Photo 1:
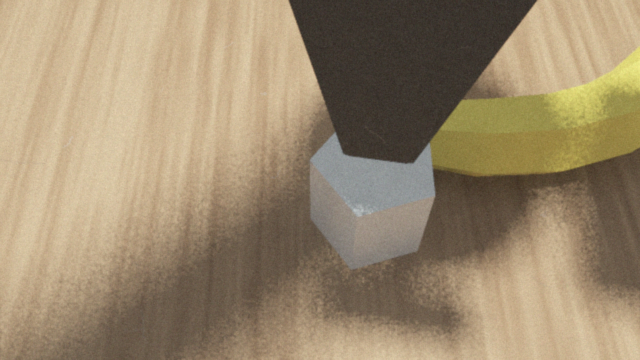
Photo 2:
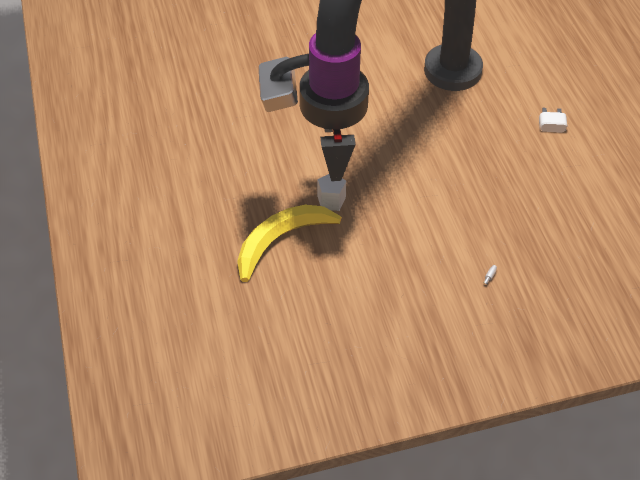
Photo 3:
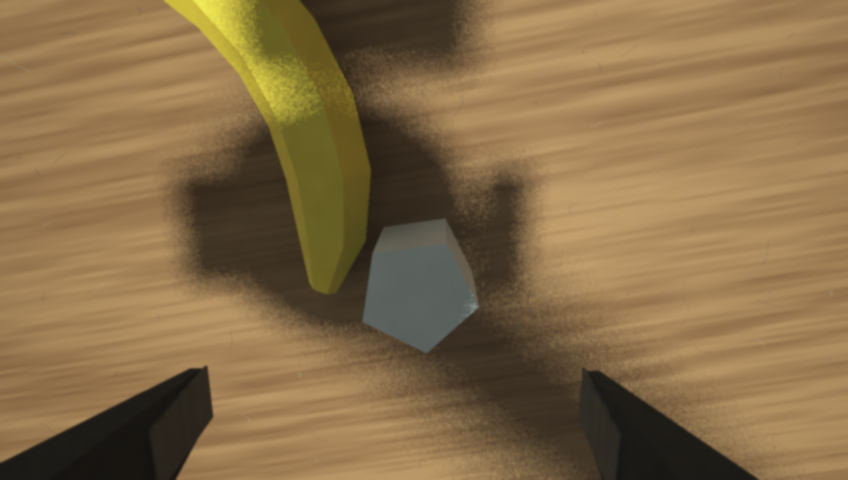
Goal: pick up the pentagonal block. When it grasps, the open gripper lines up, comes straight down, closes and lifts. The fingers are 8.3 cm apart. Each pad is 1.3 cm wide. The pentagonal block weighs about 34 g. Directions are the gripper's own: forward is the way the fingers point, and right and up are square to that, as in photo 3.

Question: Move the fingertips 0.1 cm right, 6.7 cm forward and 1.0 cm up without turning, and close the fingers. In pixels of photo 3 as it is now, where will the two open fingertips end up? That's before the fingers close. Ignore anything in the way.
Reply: (290, 262) and (535, 262)

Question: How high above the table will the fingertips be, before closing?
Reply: 3.1 cm

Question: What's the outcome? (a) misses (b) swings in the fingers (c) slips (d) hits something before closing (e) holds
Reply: e
